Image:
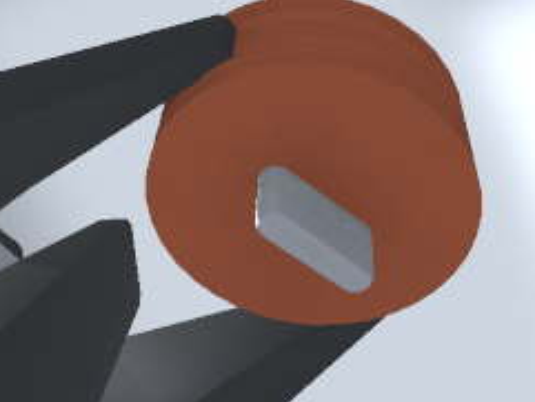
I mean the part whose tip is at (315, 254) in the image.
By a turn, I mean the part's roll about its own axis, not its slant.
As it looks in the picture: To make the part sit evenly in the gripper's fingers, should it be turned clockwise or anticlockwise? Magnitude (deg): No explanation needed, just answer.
14° clockwise
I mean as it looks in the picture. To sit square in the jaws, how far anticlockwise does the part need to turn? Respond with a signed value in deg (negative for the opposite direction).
-14
